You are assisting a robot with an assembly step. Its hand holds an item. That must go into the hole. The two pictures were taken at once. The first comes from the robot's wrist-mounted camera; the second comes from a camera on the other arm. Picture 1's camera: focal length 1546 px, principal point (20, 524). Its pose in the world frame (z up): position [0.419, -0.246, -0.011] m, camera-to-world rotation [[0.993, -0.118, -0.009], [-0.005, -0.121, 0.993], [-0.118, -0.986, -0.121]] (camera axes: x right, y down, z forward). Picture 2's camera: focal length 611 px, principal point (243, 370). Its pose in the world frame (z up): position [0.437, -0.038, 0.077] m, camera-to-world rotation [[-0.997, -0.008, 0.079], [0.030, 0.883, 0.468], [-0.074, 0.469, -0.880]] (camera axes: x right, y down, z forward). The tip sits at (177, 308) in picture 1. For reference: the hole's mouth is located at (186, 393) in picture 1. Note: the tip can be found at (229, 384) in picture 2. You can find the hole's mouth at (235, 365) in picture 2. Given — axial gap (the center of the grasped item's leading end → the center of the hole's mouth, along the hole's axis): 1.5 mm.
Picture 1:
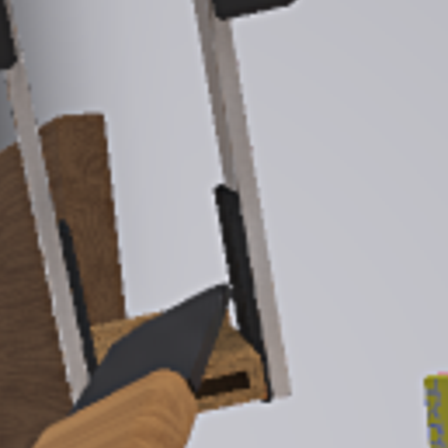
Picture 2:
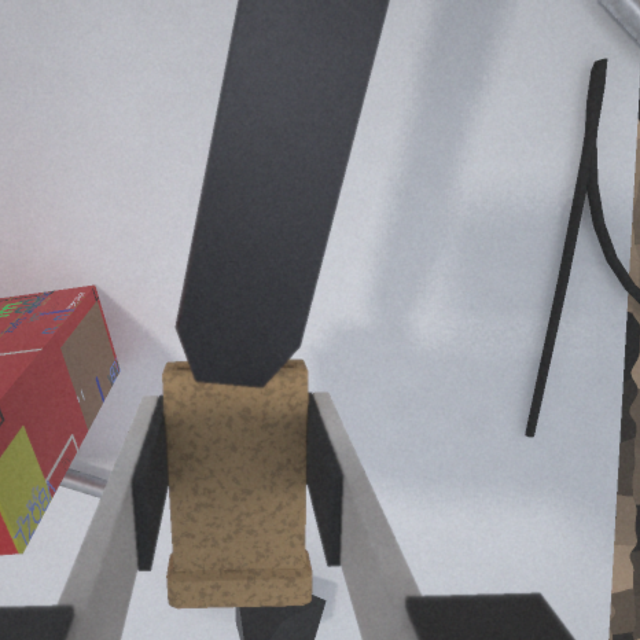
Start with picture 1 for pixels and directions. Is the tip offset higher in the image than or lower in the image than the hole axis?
Higher
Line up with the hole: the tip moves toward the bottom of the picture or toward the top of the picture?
Down
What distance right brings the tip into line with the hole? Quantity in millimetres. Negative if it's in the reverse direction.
2.1
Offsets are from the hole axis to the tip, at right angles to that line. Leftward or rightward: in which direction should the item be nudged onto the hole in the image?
Rightward
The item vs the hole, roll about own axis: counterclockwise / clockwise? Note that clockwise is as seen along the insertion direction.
Counterclockwise
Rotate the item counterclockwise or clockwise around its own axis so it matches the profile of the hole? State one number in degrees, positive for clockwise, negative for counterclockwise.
18.5
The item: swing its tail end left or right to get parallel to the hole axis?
Right
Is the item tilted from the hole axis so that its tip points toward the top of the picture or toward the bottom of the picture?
Up
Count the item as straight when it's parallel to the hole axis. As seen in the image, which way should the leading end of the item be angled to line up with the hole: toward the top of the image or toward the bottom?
bottom
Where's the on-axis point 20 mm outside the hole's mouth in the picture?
(202, 420)
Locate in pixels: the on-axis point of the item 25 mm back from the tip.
(159, 343)
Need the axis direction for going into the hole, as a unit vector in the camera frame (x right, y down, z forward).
[-0.03, -0.29, 0.96]
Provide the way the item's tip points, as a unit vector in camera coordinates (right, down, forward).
[0.20, -0.34, 0.92]
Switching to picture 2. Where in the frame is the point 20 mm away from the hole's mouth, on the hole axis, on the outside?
(232, 257)
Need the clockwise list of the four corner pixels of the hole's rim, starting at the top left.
(177, 364), (292, 362), (294, 367), (175, 369)
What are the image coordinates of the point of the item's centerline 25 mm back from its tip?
(263, 230)
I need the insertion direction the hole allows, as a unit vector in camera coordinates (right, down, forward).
[0.02, 0.95, 0.30]
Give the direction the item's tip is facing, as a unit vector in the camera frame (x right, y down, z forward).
[-0.22, 0.93, 0.29]
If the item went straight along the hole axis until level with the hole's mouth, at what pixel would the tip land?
(229, 392)
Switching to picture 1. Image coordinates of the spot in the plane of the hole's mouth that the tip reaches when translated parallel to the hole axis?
(176, 306)
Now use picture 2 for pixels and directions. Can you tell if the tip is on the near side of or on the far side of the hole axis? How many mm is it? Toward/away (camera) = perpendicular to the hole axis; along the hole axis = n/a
Near side, 14.8 mm
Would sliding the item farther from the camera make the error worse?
No
